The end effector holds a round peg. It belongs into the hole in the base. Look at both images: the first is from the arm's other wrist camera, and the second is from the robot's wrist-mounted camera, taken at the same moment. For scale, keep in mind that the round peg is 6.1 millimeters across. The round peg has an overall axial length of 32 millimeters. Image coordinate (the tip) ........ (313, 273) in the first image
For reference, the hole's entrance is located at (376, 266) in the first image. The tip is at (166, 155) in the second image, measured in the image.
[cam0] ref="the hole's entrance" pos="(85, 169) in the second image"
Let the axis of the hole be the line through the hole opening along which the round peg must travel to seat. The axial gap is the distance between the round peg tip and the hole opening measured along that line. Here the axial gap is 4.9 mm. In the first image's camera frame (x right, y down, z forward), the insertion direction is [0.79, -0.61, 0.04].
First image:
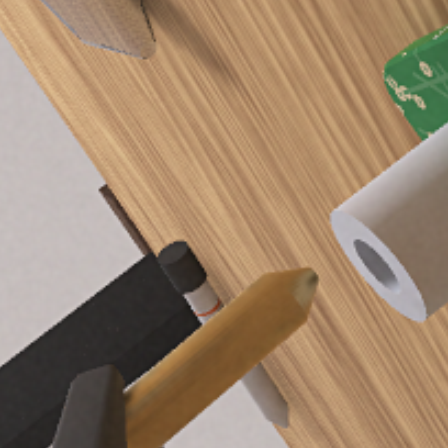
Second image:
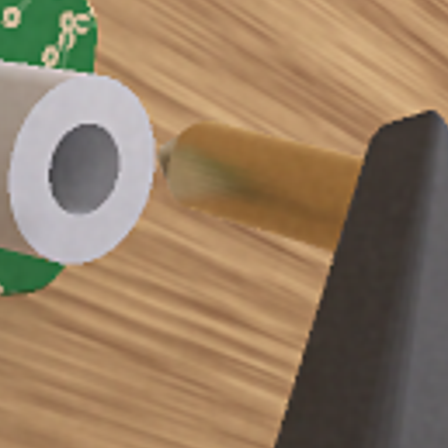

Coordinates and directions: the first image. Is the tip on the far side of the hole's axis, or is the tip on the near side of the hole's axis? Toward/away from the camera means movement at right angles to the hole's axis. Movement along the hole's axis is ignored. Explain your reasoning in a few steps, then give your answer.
The first image: tip at (313, 273), hole at (376, 266)
The second image: tip at (166, 155), hole at (85, 169)
Let g be the gap along the axis, d the offset away from the first image's camera, and s the offset downward in the first image
s ≈ -3.1 mm
In the first image it looks 5.0 mm out along the axis: 0.97 g + 0.26 d = 5.0
In the second image it looks -2.0 mm across the axis (down is positive): -0.94 d + 0.35 s = -2.0
Solving: g = 4.9 mm, d = 1.0 mm
=> far side
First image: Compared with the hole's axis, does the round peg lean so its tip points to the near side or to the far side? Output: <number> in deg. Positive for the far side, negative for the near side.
3
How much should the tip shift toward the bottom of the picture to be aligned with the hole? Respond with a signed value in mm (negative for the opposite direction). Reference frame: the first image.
3.1
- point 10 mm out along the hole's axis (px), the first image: (293, 330)
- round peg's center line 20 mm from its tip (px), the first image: (154, 409)
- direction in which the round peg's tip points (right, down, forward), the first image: [0.77, -0.64, 0.09]
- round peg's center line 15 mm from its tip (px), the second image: (324, 198)
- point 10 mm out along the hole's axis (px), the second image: (187, 189)
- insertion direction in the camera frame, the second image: [-0.77, -0.06, 0.64]
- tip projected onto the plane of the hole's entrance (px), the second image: (117, 146)
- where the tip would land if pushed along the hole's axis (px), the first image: (353, 242)
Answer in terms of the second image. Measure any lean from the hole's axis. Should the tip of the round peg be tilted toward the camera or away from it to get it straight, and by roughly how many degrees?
Toward the camera, 2°
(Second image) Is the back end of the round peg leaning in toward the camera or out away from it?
toward
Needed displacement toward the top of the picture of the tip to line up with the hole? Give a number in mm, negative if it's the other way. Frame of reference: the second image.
-2.0
